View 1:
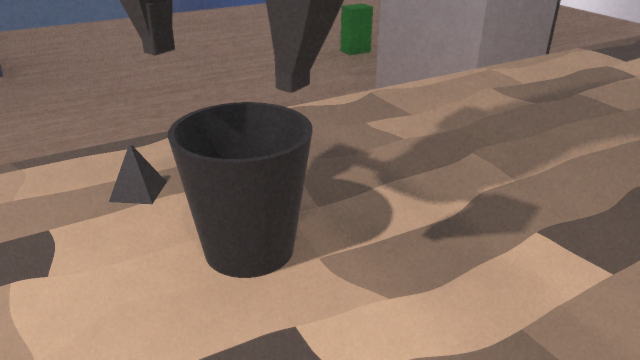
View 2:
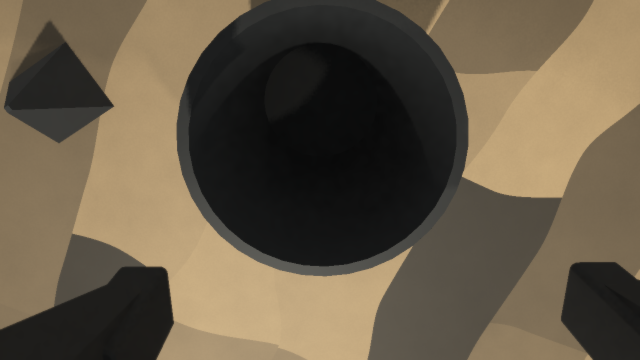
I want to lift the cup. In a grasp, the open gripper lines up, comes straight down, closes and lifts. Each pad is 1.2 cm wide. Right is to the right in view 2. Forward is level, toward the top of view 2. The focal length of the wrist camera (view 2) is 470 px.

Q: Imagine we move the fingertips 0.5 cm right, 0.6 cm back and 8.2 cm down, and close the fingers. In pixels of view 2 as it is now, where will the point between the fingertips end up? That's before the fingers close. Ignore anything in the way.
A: [360, 192]

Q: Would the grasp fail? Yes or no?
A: Yes
